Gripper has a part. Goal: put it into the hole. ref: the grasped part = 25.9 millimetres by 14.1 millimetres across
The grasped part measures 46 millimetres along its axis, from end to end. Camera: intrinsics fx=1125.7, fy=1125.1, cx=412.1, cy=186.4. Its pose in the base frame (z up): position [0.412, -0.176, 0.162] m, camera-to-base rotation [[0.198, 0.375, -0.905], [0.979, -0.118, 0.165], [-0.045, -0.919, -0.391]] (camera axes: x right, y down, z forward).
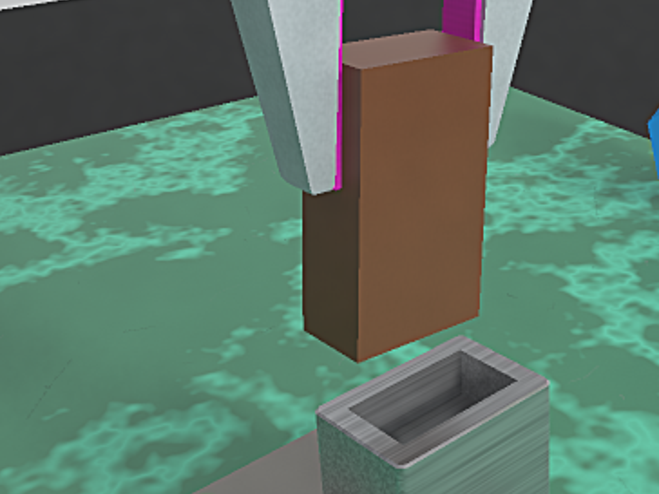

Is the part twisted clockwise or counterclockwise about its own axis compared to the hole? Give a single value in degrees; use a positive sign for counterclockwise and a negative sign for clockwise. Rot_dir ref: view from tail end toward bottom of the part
0
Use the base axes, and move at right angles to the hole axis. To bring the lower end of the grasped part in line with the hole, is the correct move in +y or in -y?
+y
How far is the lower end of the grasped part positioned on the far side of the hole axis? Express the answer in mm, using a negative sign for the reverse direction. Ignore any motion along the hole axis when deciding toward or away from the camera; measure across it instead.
-0.4
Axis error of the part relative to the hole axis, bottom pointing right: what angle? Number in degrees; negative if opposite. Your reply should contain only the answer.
-4
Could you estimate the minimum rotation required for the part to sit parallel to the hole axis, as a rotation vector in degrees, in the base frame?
[5, 2, 0]
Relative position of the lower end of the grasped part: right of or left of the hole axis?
Left
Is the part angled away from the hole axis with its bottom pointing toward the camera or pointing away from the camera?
Toward
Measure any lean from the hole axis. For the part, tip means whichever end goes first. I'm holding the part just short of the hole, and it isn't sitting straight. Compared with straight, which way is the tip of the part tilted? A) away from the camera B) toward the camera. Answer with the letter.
B
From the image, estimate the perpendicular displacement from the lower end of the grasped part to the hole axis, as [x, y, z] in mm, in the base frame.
[0.7, 6.3, 0.0]
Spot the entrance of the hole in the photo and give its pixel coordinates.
(433, 394)
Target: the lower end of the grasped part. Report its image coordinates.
(392, 323)
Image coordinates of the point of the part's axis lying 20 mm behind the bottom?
(395, 209)
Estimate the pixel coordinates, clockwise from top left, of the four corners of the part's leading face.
(302, 329), (422, 287), (478, 316), (357, 363)
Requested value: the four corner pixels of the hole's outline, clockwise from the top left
(347, 408), (460, 349), (517, 380), (403, 445)
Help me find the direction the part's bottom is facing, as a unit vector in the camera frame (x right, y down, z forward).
[-0.03, 0.94, 0.34]
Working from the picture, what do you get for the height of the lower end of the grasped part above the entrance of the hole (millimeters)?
14.5
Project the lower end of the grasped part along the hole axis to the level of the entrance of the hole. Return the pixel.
(396, 397)
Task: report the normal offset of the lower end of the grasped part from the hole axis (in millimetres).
6.3
